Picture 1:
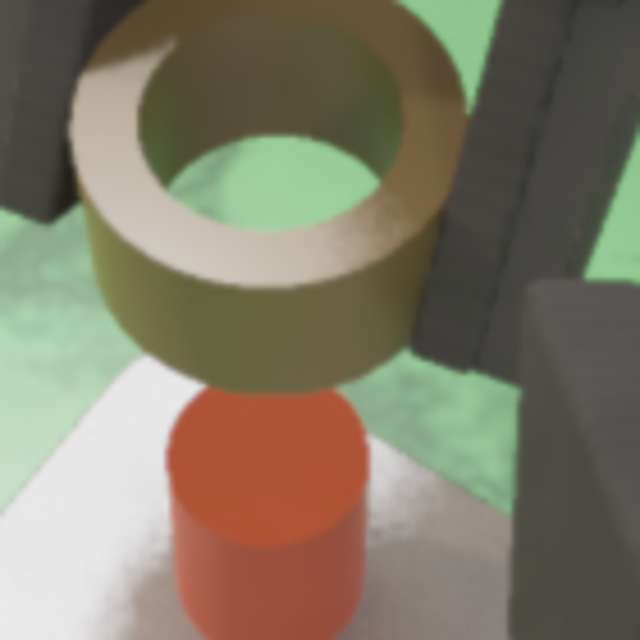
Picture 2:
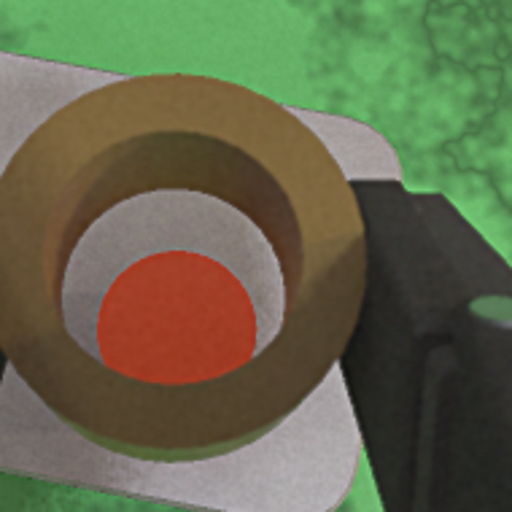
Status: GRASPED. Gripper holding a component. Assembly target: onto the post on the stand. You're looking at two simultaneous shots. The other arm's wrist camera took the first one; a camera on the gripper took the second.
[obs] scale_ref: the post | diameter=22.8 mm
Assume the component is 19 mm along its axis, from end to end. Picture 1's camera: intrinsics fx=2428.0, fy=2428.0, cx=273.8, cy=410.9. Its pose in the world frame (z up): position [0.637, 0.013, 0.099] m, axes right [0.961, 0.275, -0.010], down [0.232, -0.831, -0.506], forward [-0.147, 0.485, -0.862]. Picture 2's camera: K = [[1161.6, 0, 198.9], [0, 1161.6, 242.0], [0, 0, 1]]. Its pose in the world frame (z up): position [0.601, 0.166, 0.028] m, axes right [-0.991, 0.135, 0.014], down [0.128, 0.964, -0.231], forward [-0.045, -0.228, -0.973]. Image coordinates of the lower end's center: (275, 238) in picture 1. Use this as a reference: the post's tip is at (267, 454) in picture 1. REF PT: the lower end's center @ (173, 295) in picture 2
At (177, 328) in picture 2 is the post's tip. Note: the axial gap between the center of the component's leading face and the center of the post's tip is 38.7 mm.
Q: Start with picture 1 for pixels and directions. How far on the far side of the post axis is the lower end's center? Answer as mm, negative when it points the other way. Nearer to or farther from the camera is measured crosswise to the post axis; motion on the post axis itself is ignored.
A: +2.3
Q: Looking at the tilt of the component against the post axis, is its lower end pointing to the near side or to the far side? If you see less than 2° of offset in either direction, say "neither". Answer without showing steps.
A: neither
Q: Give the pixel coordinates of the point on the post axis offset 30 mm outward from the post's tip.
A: (263, 307)
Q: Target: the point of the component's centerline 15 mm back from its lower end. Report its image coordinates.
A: (271, 147)
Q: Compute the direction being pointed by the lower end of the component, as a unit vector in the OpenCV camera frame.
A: [0.02, 0.50, 0.87]
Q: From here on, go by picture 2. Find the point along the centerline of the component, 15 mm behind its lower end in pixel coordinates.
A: (173, 264)
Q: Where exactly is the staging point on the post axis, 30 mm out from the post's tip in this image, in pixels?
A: (175, 287)
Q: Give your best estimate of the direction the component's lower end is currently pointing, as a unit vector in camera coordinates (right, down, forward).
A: [-0.02, 0.25, 0.97]
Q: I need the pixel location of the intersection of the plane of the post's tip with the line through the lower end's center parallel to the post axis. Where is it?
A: (175, 346)
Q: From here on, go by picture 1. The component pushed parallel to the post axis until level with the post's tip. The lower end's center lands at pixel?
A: (278, 436)
